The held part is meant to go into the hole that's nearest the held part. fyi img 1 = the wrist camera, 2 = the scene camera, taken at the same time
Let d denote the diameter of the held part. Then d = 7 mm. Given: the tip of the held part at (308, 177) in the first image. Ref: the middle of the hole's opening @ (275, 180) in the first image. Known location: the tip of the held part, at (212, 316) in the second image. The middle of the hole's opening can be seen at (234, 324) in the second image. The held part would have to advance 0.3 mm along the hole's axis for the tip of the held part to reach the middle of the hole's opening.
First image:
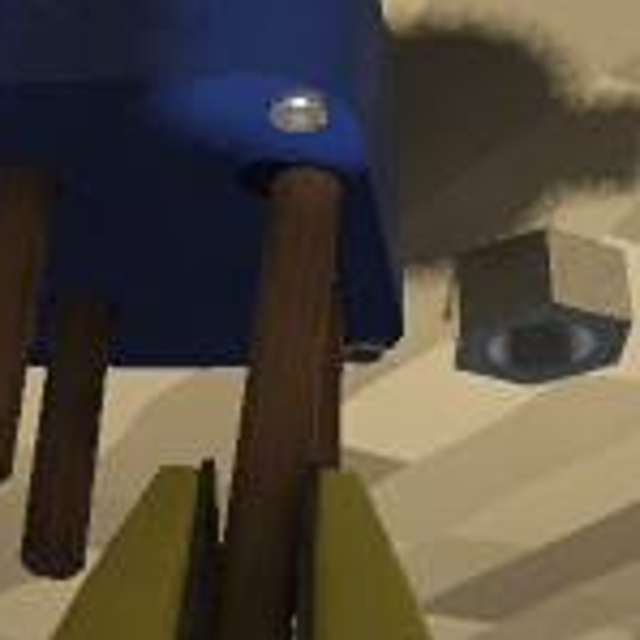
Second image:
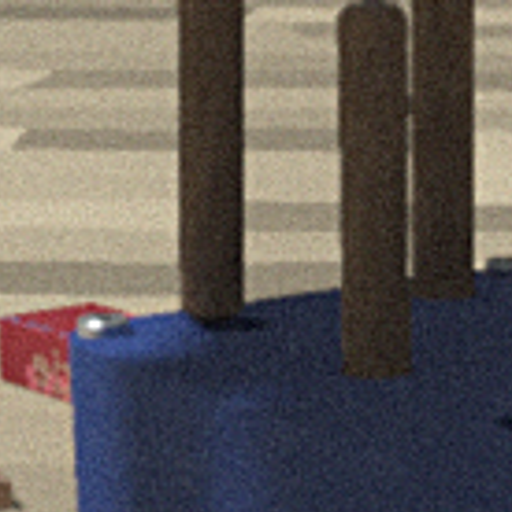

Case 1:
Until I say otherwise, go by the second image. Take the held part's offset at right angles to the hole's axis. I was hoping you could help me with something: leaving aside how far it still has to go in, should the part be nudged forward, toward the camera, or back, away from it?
forward

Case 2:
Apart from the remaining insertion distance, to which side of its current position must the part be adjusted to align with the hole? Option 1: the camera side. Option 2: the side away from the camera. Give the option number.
1

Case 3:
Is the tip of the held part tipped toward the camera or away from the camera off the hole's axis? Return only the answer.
away

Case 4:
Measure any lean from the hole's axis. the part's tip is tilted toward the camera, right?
no

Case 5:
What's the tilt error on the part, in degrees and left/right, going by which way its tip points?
2° left

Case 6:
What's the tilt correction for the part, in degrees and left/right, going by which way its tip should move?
2° right

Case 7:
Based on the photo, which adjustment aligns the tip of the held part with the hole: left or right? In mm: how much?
2 mm right
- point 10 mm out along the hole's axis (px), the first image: (272, 259)
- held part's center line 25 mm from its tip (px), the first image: (282, 384)
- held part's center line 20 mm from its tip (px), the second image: (211, 129)
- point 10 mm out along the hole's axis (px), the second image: (231, 230)
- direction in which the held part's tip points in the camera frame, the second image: [-0.03, 0.88, 0.47]
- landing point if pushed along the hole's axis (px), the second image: (212, 319)
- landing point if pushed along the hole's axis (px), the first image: (308, 175)

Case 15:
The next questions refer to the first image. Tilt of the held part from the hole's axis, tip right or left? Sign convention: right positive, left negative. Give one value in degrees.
4

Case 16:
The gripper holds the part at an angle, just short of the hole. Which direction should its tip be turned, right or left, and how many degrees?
Left, 4 degrees
